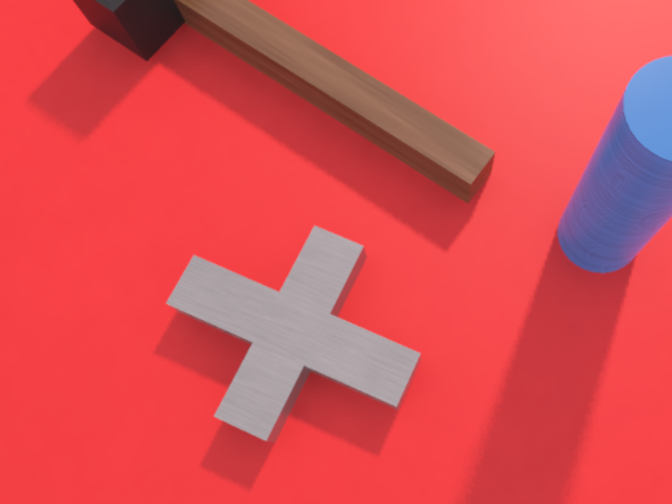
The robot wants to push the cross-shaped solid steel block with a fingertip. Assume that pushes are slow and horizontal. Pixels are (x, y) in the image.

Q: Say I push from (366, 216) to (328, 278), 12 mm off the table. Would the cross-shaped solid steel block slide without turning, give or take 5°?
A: Yes
